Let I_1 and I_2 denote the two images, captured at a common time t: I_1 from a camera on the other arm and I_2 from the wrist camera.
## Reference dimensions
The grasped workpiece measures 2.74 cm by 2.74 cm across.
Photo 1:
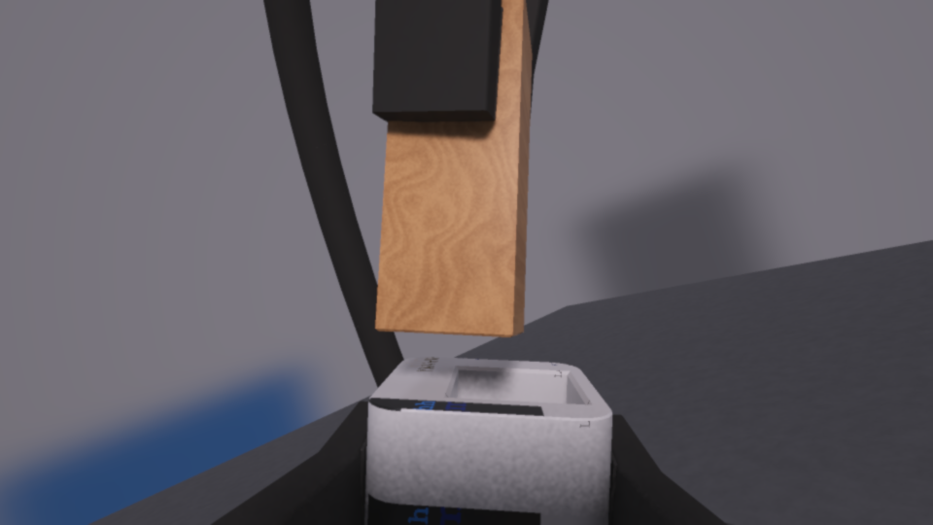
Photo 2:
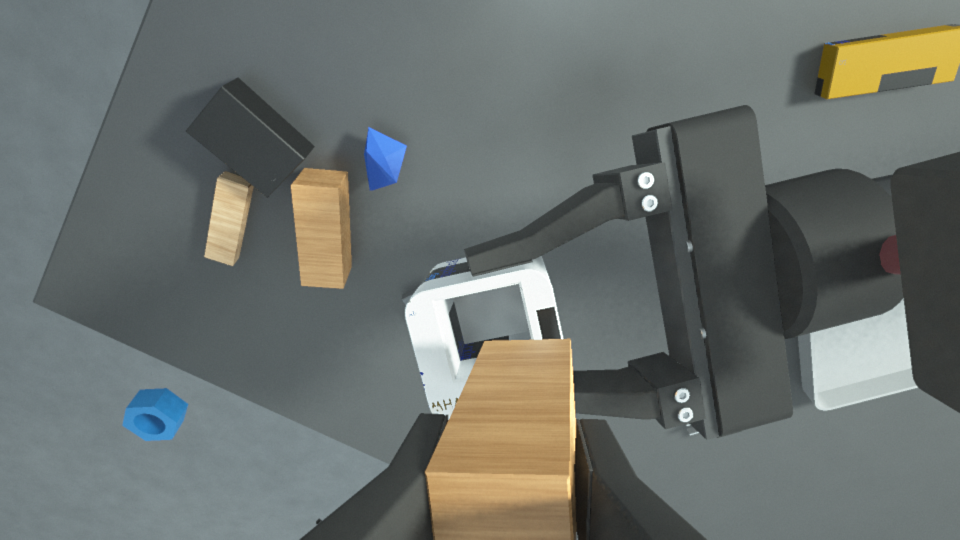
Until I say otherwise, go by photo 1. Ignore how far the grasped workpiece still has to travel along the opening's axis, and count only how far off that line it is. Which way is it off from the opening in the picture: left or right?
Left

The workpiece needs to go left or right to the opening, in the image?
Right

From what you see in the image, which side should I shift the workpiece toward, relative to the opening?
The right

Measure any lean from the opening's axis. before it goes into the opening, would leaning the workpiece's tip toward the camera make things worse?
yes

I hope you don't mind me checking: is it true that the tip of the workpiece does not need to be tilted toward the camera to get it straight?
Yes

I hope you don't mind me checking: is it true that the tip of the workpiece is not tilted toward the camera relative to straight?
No

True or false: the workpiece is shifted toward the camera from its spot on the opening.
True

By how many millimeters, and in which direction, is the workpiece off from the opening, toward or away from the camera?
12 mm toward the camera

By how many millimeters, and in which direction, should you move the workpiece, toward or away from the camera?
12 mm away from the camera
